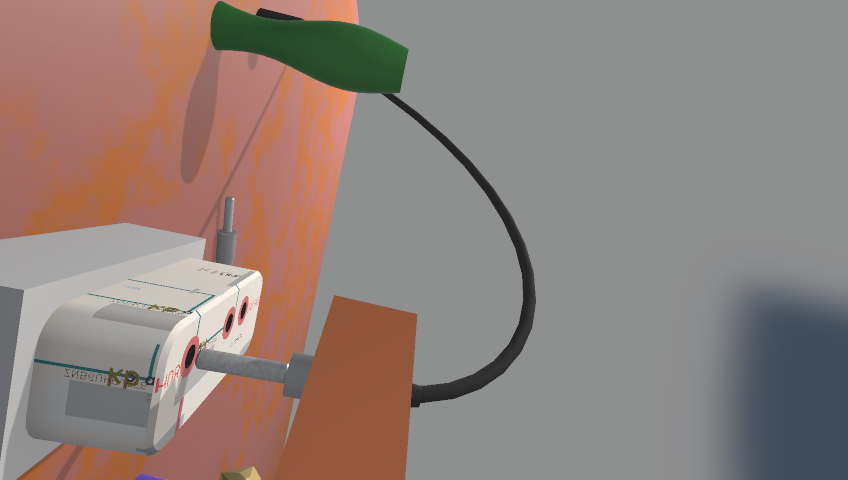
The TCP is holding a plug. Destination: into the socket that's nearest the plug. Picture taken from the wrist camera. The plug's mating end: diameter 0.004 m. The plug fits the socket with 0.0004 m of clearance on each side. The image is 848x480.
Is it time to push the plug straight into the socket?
Yes. It's lined up and straight, so push it straight in.

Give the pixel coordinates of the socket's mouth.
(190, 356)

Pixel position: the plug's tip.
(197, 358)

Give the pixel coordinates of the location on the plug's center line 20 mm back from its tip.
(299, 375)

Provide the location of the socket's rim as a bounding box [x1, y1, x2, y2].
[184, 344, 195, 368]

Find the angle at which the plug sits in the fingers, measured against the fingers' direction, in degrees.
91°

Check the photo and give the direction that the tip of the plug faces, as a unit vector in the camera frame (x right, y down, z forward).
[-0.97, -0.20, -0.10]

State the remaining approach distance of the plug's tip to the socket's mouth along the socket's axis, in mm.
1.5 mm

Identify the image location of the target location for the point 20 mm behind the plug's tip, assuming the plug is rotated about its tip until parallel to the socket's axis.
(299, 375)

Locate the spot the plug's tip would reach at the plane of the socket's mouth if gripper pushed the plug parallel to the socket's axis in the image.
(189, 356)
